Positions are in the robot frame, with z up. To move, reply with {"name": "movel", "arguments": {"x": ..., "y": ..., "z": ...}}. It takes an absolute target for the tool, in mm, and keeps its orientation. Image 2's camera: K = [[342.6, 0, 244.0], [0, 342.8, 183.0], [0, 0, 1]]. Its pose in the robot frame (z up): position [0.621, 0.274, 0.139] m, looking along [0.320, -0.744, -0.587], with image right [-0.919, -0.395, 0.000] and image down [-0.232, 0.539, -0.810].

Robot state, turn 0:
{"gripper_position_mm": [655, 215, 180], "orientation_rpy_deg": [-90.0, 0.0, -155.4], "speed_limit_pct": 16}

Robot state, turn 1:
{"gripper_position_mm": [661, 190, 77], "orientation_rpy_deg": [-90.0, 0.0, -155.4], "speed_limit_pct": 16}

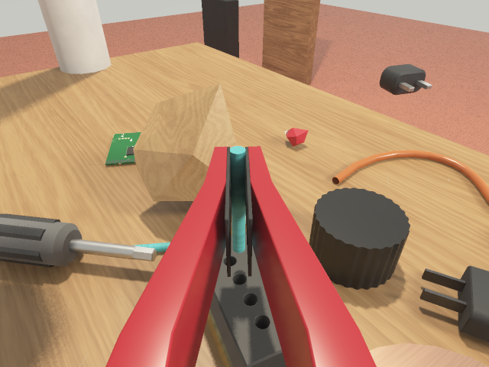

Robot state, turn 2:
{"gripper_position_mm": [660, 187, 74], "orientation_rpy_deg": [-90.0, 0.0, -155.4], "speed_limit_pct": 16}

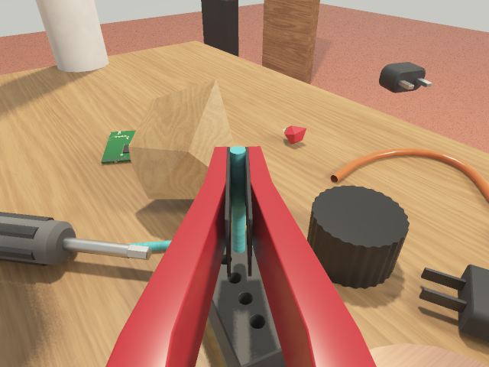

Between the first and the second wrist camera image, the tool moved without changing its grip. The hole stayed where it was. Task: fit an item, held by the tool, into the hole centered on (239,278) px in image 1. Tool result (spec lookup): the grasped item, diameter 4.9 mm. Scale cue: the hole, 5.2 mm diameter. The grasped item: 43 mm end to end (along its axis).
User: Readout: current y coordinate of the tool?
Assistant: 187 mm

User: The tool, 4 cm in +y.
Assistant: {"name": "movel", "arguments": {"x": 660, "y": 227, "z": 74}}

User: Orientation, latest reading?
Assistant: [-90.0, 0.0, -155.4]

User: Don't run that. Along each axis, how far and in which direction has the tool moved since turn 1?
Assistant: [-1, -3, -3]
